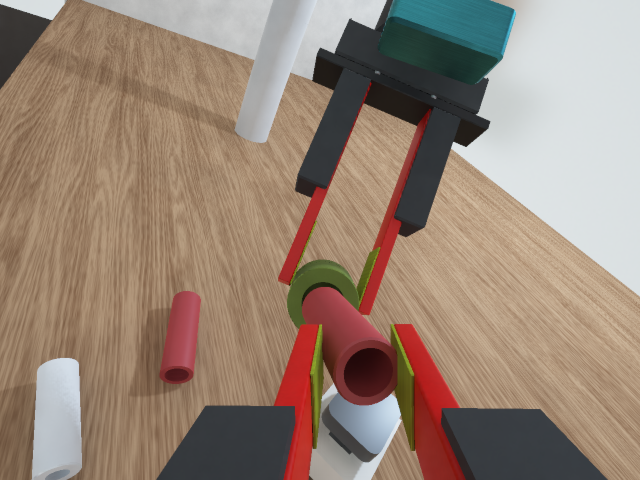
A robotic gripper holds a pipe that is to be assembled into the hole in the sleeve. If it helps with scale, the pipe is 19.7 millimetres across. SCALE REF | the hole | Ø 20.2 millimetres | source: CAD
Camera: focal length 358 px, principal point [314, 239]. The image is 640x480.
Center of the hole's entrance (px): [323, 303]
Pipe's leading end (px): [323, 308]
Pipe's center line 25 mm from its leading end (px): [337, 327]
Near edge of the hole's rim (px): [321, 282]
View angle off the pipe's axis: 20°
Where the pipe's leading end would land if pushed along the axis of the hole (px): [323, 303]
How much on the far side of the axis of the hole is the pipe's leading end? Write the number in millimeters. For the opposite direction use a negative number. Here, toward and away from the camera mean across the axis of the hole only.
0.0
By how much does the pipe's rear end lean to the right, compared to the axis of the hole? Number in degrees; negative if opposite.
+10
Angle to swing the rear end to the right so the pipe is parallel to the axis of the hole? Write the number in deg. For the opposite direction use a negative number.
-10
